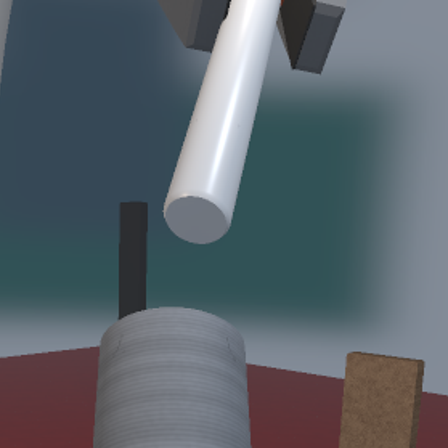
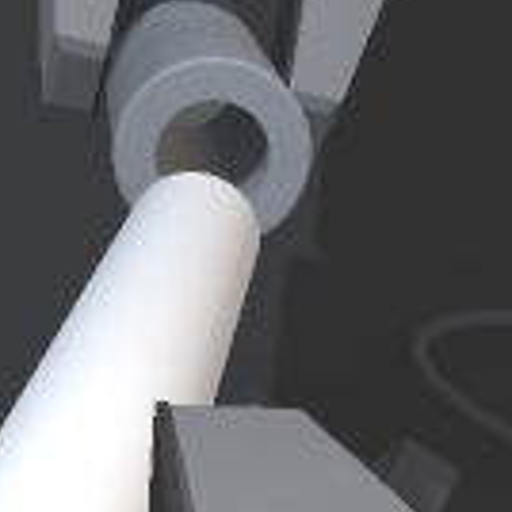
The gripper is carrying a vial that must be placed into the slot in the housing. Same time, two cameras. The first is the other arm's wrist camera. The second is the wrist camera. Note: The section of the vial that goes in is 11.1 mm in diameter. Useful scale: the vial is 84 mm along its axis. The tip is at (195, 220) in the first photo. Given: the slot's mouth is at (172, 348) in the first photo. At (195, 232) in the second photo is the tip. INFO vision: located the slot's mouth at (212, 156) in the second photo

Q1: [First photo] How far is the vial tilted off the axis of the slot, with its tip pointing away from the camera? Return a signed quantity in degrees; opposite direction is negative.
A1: -3.2

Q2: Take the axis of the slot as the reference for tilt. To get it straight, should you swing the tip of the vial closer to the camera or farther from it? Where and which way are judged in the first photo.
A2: farther

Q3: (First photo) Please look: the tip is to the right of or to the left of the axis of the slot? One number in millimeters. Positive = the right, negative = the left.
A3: 3.5

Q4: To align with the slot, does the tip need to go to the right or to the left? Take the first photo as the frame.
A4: left

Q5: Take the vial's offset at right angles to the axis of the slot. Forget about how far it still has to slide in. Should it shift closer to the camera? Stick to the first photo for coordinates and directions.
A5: Yes

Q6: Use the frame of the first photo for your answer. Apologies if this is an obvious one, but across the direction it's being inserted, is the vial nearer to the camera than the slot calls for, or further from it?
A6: further

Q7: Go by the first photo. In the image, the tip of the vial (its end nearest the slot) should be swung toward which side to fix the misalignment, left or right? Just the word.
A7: right

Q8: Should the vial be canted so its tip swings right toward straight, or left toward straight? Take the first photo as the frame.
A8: Right

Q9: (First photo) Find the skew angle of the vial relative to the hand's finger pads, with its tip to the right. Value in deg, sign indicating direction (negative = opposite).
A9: -12.1

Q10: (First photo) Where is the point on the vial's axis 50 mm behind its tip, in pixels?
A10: (242, 49)

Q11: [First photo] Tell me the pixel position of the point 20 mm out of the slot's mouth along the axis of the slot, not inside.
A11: (173, 239)

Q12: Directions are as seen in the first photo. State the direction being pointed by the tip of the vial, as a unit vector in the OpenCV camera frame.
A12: [-0.16, 0.83, -0.54]

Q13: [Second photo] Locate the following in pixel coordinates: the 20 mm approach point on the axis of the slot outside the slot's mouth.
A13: (233, 212)

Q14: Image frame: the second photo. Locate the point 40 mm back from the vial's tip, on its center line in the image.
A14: (108, 429)

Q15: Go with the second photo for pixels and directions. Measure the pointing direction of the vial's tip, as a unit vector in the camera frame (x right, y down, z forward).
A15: [0.20, -0.21, 0.96]

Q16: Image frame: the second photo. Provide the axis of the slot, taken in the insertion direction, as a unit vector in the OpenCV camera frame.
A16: [-0.01, -0.20, 0.98]

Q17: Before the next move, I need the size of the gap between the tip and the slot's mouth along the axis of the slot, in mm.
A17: 24.9 mm

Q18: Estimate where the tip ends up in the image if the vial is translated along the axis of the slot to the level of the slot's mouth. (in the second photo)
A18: (175, 159)

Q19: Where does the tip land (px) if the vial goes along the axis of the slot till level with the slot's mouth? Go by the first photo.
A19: (198, 352)
